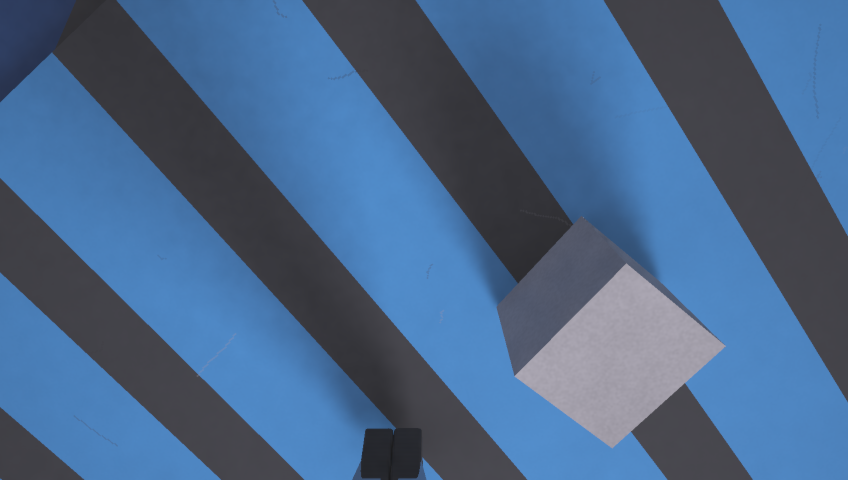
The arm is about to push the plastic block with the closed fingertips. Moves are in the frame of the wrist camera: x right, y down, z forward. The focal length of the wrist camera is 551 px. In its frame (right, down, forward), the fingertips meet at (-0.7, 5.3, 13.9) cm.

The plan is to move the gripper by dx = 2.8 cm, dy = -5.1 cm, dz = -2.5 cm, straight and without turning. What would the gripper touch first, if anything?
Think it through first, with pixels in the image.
Path of the gripper's tip: (394, 448) to (522, 246)
Height above the table: 0.6 cm to 1.3 cm
After 3.7 cm, a finger hits the plastic block at (516, 376).
Answer: The plastic block
